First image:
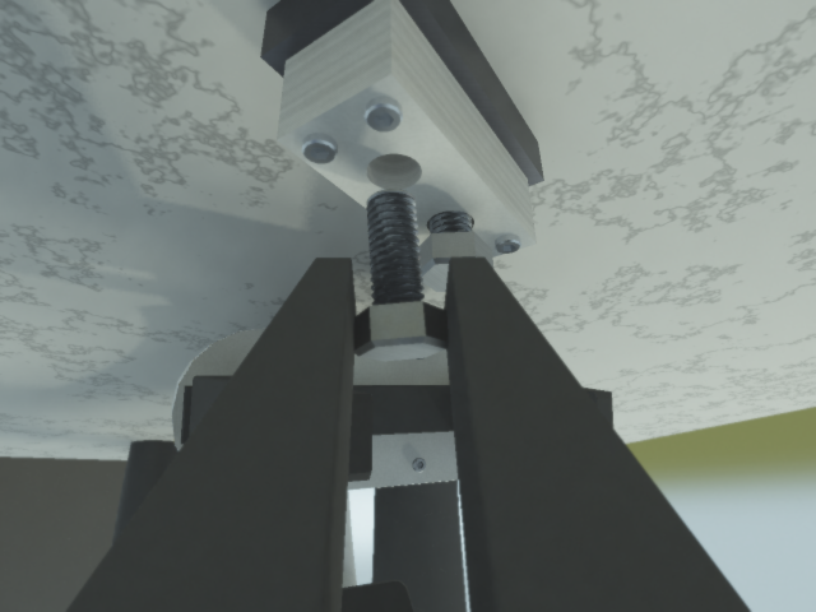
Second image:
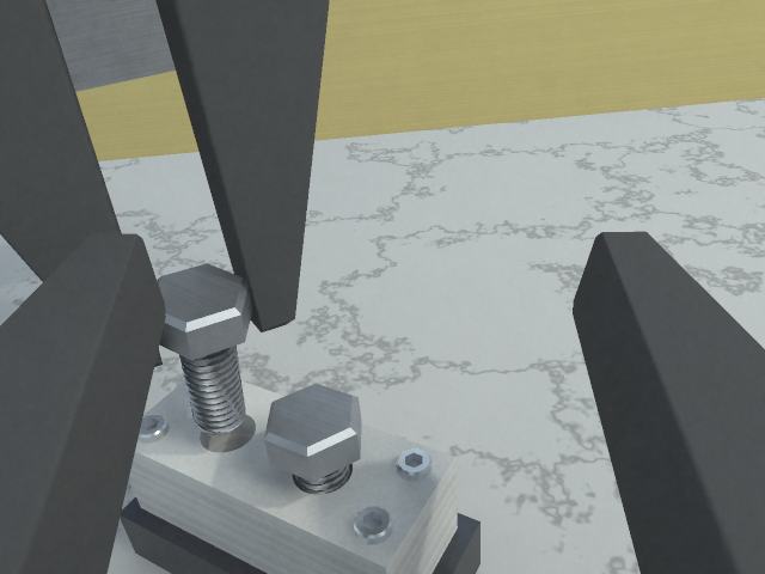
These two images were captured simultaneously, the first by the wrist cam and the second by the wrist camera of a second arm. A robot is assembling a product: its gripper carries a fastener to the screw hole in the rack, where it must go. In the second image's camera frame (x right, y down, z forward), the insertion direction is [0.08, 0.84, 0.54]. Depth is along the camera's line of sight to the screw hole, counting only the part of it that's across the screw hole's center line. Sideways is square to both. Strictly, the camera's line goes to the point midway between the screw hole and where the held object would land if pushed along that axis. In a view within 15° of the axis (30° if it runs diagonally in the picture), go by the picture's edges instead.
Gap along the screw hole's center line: 5.6 mm
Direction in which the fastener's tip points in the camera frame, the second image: [-0.03, 0.79, 0.62]
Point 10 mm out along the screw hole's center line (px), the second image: [217, 393]
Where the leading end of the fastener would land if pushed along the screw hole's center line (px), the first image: [390, 177]
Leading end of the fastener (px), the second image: [220, 416]

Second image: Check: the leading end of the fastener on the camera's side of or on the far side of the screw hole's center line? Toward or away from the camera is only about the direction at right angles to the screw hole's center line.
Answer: Camera's side
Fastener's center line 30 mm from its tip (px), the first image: [402, 350]
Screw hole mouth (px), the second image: [228, 431]
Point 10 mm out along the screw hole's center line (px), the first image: [394, 214]

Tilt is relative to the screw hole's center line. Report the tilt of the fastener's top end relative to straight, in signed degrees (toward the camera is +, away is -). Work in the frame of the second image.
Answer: +7.2°
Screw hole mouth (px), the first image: [394, 172]

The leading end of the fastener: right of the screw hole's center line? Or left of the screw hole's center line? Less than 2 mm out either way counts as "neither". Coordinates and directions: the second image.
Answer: neither

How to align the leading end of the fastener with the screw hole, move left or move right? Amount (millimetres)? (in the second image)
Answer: Right, 0.6 mm

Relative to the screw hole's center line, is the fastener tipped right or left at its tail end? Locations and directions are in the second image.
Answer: Right

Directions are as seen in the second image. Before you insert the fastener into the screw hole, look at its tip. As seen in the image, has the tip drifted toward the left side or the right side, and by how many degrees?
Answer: The left side, 3.9 degrees
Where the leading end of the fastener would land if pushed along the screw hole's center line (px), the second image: [226, 437]

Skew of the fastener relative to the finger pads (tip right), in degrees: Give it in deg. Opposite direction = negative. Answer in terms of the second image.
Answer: -3.5
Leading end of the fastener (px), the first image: [390, 200]
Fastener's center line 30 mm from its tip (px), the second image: [197, 293]

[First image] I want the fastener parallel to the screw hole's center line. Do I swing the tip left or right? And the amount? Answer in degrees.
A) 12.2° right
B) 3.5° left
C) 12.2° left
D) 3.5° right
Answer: D

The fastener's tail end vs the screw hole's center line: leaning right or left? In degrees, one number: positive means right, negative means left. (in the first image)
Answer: 3.5
